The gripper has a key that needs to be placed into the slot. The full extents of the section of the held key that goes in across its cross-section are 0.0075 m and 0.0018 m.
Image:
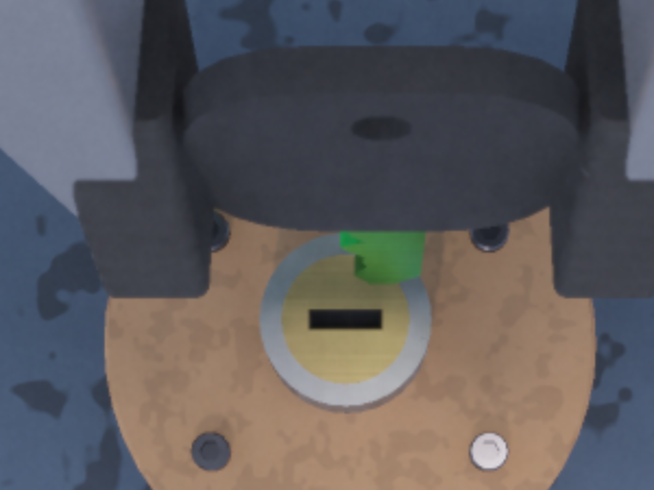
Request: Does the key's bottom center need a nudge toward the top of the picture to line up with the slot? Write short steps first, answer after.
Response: Bottom at (381, 274), slot at (345, 319)
Gap along the axis ≈ 8.0 mm
Pushed straight in, it lands at (381, 295)
Its miss has a component of 23.6 px toward the top of the picture
Scale that way ≈ 9.59 px/mm
Offset = 23.6 / 9.59 = 2.5 mm
Final answer: no
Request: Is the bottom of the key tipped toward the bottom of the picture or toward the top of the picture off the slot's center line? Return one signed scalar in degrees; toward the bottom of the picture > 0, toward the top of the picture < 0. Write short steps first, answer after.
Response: Bottom at (381, 274)
30 mm back along its center line: (381, 161)
If it were straight, that would be at (381, 161)
The difference has a component of 0.0 px toward the bottom of the picture
At about 13.88 px/mm, that's 0.0 / 13.88 = 0.0 mm
Its rear end leans asin(0.0 / 30) = 0° that way
Final answer: 0
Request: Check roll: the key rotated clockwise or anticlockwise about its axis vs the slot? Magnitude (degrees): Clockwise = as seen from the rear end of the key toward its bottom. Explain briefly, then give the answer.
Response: Across its bottom, its midline runs from (370, 274) to (392, 274)
Matched to the slot, that would run from (370, 274) to (392, 274)
So it's rolled about 0°
Final answer: 0°
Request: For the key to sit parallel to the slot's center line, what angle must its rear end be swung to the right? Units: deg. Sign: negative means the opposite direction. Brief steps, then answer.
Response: Bottom at (381, 274)
30 mm back along its center line: (381, 161)
If it were straight, that would be at (381, 161)
The difference has a component of 0.0 px to the right
At about 13.72 px/mm, that's 0.0 / 13.72 = 0.0 mm
Its rear end leans asin(0.0 / 30) = 0° that way
Final answer: 0
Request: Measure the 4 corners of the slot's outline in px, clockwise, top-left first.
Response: (308, 309), (382, 309), (382, 329), (308, 329)
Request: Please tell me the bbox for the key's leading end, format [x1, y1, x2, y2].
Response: [370, 265, 392, 284]
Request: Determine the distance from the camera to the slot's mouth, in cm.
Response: 12.9 cm
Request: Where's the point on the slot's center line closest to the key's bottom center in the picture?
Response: (343, 300)
